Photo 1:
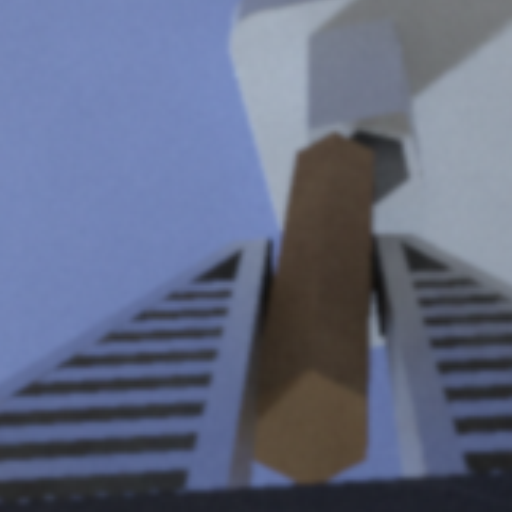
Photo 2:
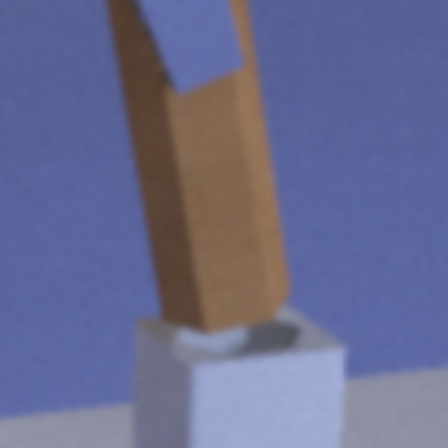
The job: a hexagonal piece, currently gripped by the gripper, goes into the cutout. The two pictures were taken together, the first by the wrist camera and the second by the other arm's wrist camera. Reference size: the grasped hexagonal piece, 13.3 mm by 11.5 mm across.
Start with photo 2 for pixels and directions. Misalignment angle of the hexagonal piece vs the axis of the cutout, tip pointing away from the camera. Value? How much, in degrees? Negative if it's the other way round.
6
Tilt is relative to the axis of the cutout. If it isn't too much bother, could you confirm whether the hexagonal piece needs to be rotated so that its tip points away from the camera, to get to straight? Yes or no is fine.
No
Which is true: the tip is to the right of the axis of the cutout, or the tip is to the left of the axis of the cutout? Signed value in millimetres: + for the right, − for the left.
-1.3
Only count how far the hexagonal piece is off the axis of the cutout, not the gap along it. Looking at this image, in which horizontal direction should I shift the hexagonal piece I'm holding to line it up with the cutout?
To the right.
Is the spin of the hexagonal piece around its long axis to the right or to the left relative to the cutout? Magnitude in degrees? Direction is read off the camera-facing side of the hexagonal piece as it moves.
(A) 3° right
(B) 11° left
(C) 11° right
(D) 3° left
B
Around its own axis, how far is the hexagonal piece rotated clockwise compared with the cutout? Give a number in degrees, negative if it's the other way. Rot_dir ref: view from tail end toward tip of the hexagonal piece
11
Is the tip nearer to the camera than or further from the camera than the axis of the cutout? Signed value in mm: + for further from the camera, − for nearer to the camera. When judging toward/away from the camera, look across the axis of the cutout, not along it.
-5.4
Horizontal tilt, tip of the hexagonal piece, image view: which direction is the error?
Right
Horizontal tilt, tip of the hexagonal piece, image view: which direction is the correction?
Left
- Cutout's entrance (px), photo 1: (367, 167)
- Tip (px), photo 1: (335, 173)
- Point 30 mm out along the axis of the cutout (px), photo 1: (377, 304)
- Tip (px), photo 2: (226, 306)
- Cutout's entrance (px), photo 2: (238, 333)
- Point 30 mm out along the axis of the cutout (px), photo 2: (250, 45)
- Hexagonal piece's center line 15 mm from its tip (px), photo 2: (203, 167)
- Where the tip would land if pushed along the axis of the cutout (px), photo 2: (225, 349)
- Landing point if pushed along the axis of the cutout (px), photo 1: (334, 155)
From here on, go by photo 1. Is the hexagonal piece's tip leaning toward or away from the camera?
It's leaning away from the camera.
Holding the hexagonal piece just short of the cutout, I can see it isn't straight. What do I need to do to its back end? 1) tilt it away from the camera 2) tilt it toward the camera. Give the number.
1
